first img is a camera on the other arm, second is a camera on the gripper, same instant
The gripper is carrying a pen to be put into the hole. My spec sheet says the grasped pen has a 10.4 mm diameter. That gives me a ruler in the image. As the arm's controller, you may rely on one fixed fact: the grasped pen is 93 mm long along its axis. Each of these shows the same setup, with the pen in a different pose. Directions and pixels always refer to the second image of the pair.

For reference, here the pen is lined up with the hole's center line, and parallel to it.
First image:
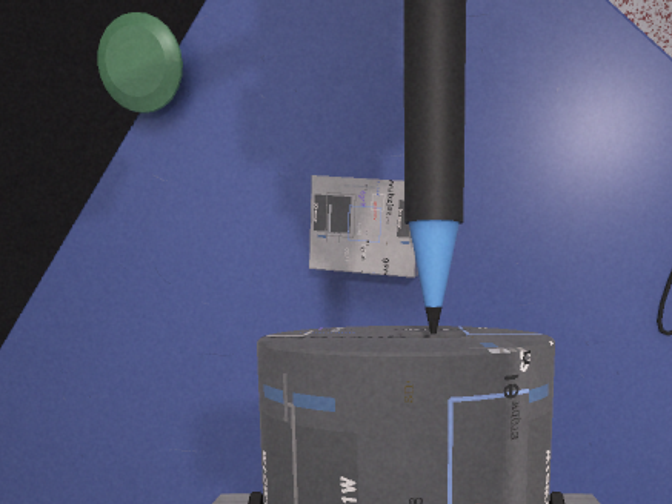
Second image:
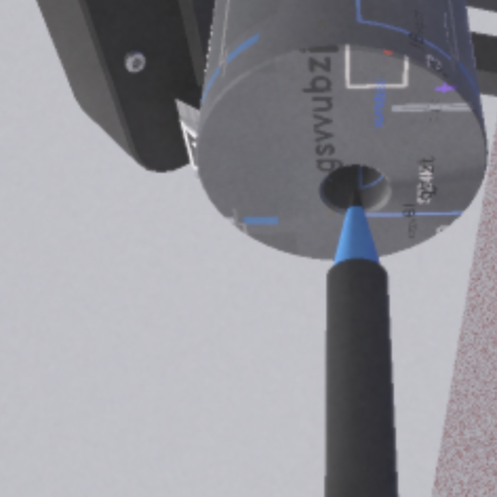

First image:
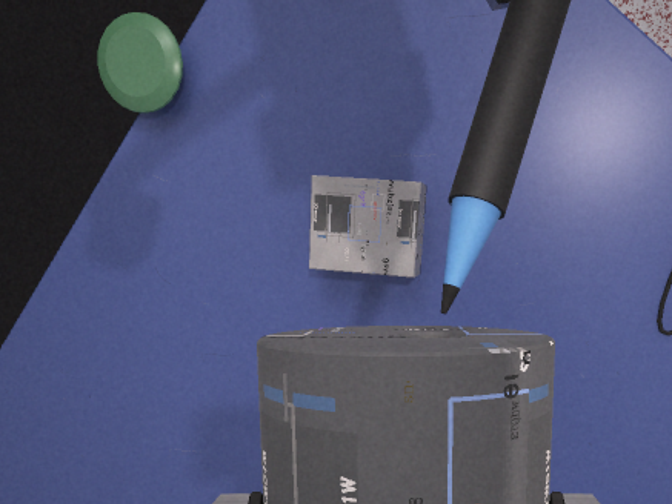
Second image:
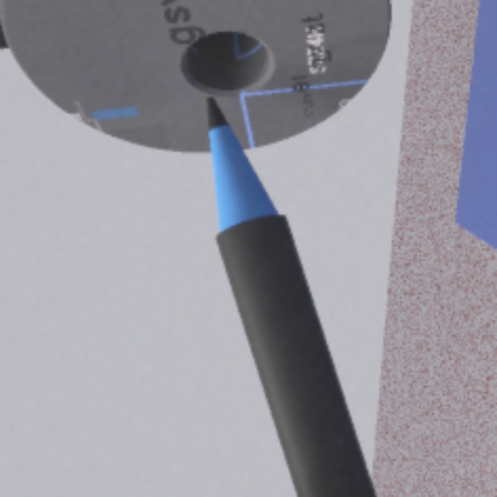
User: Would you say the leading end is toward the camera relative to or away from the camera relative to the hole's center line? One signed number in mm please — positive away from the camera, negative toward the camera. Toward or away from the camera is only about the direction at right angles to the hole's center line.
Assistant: 2
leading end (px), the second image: (209, 98)

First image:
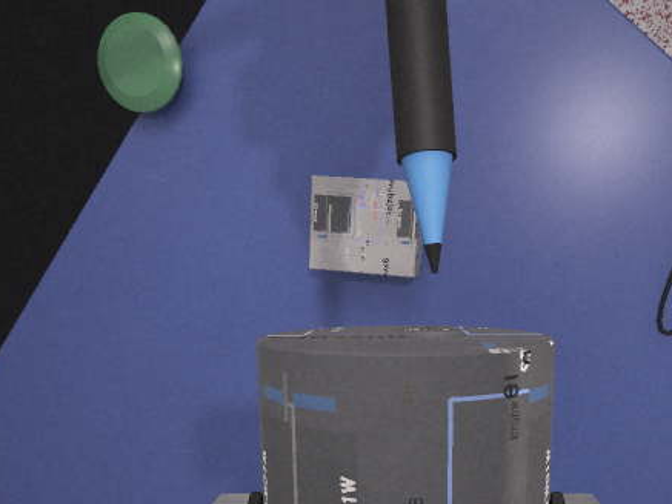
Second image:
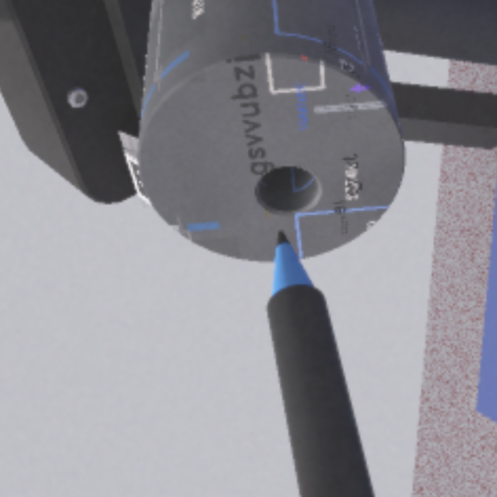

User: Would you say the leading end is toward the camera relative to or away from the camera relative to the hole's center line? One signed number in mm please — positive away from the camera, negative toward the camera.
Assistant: 0
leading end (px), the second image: (280, 232)
